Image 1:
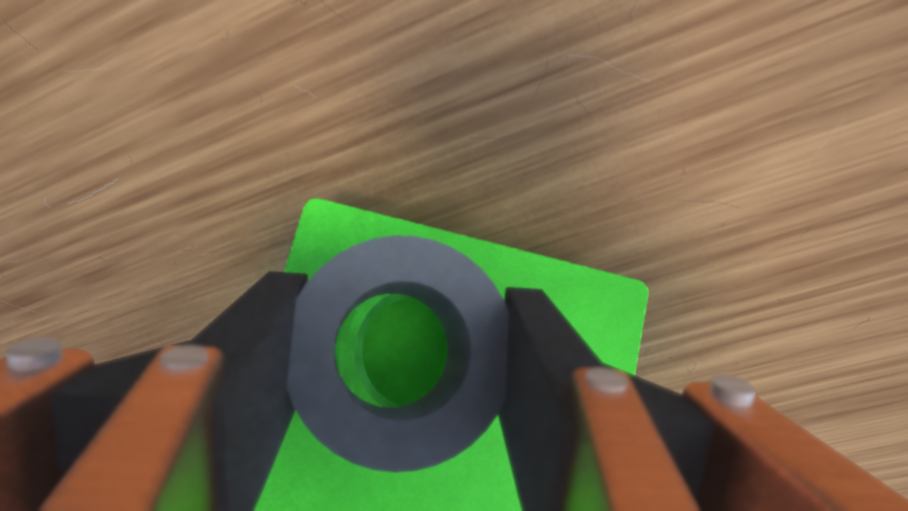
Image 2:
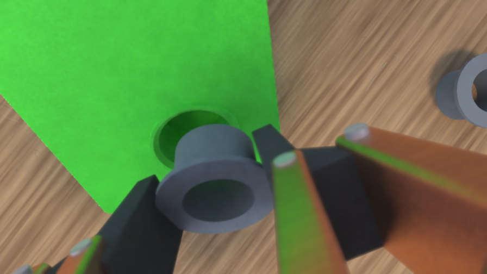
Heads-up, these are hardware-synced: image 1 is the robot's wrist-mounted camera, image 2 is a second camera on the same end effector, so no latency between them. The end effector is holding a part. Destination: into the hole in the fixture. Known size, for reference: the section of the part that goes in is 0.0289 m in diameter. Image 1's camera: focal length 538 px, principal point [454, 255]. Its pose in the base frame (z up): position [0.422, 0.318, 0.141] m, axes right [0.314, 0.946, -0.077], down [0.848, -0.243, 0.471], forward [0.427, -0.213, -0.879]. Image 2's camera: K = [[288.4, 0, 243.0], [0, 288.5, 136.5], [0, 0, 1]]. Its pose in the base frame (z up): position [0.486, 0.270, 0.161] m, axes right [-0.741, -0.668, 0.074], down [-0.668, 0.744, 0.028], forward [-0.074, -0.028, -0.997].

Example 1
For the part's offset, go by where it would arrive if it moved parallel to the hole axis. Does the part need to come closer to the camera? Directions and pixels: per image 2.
No.
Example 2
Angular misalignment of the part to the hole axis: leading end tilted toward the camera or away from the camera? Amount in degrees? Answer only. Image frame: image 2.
Toward, 2°
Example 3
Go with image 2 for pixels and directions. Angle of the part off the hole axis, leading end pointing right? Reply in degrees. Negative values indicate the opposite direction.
6
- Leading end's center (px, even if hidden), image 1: [392, 349]
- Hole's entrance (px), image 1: [420, 351]
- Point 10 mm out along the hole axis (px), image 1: [422, 350]
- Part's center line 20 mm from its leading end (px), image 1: [403, 349]
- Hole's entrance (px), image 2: [197, 143]
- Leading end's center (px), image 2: [215, 153]
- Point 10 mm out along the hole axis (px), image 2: [200, 161]
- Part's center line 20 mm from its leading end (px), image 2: [218, 198]
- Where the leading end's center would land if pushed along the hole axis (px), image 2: [211, 137]
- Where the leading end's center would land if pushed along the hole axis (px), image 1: [393, 349]
